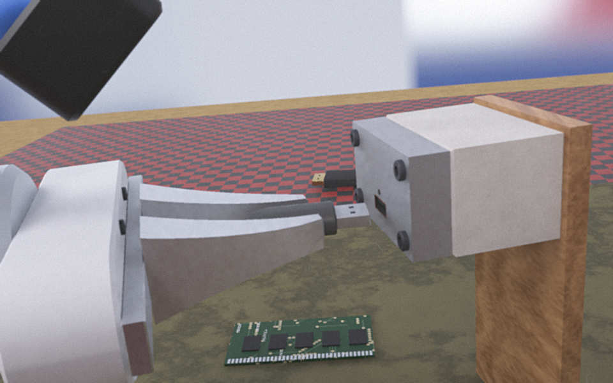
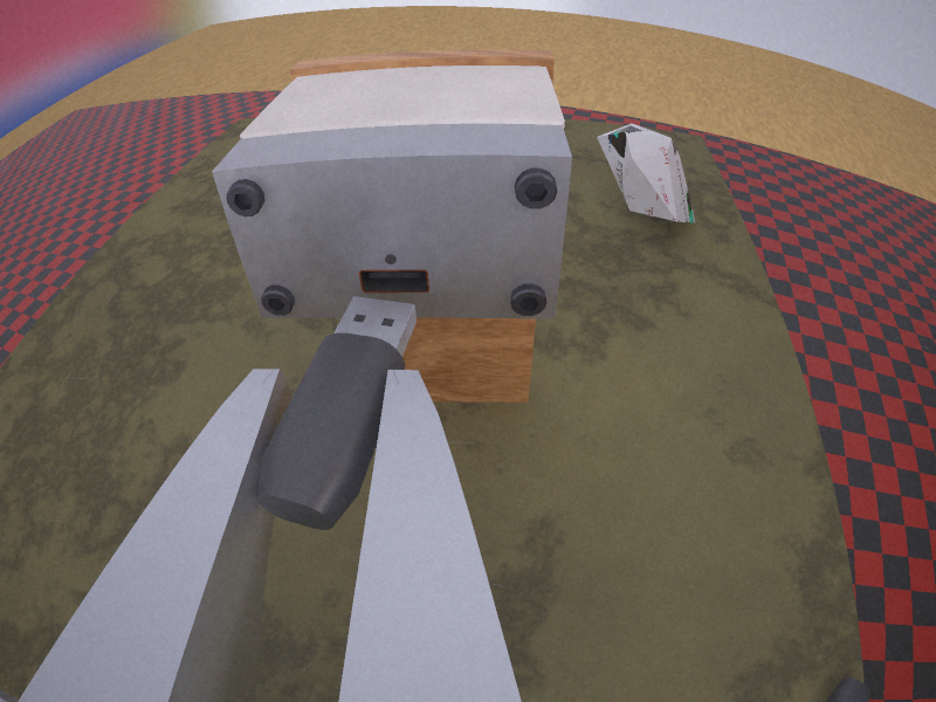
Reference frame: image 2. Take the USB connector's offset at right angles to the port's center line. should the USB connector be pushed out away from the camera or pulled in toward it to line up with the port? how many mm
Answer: pulled in toward the camera, 3 mm
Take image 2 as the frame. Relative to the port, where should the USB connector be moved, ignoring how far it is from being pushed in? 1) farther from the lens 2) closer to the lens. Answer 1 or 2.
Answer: 2
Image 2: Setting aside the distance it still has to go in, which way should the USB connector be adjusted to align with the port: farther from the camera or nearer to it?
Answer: Nearer
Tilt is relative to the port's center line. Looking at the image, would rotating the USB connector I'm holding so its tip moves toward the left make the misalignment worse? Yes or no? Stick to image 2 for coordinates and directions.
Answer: No
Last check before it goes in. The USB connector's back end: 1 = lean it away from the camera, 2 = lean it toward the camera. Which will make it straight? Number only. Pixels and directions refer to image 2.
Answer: 2
